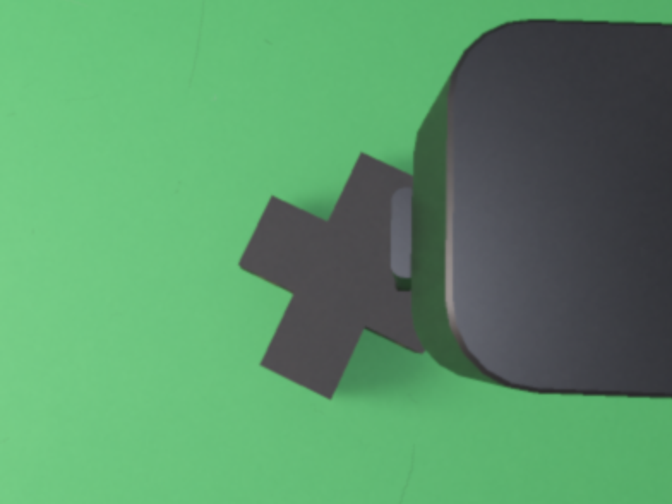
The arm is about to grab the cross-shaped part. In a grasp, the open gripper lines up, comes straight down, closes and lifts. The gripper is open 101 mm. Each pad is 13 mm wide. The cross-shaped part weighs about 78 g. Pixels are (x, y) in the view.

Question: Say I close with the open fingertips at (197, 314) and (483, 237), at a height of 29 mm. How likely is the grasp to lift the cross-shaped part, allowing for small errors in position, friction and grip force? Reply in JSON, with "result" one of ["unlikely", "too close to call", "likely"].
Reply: {"result": "unlikely"}
